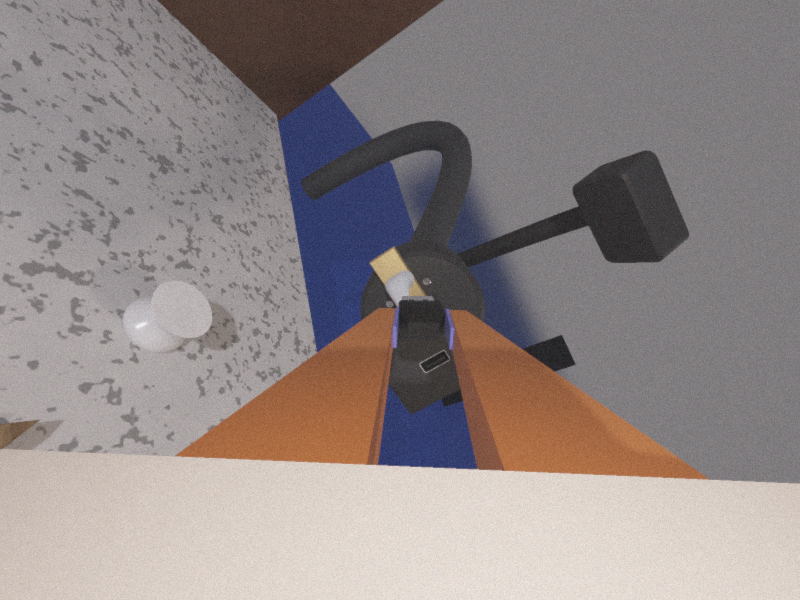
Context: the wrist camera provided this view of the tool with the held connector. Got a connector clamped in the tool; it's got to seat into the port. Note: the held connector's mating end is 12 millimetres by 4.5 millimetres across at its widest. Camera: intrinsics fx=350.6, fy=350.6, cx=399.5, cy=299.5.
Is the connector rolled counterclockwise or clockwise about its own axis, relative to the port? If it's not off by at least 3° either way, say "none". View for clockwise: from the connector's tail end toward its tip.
Clockwise
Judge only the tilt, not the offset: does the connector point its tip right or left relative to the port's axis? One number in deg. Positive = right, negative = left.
-3
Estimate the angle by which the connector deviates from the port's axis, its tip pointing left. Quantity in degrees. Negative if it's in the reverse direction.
+3
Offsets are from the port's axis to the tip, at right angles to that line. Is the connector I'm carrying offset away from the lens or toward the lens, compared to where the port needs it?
It's offset toward the lens.
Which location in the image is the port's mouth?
[434, 361]
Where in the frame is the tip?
[417, 301]
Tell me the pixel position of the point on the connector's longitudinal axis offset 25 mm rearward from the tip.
[422, 325]
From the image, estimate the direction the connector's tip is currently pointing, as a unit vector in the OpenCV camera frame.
[-0.02, -0.31, 0.95]
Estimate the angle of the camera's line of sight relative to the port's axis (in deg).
27°
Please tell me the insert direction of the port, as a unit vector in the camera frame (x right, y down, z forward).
[0.04, -0.29, 0.96]
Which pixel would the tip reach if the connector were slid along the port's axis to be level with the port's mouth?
[417, 294]
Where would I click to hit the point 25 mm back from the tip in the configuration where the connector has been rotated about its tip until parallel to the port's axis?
[417, 324]
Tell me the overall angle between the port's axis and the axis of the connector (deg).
3°
